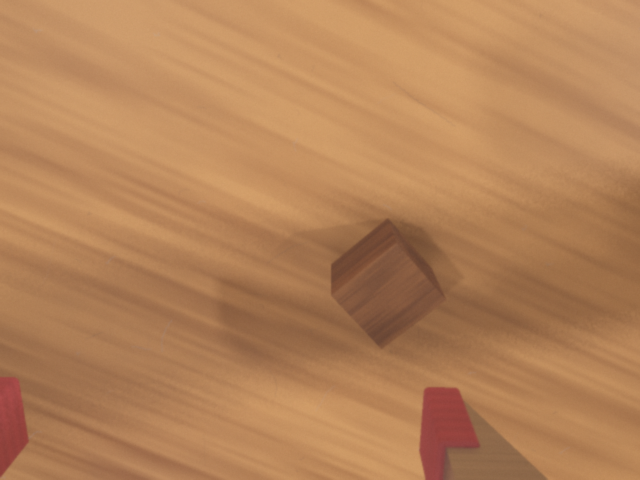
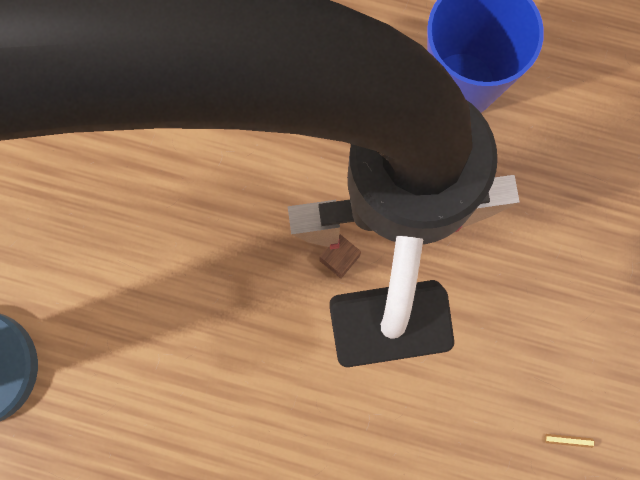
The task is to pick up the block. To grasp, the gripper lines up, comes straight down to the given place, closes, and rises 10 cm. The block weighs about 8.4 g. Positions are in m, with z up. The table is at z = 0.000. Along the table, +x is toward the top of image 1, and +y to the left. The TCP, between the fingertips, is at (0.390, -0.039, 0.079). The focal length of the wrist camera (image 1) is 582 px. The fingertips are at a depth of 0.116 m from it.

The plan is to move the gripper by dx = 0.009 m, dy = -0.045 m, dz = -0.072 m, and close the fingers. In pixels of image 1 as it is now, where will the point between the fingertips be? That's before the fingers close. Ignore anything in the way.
(407, 257)

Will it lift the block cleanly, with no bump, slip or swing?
Yes
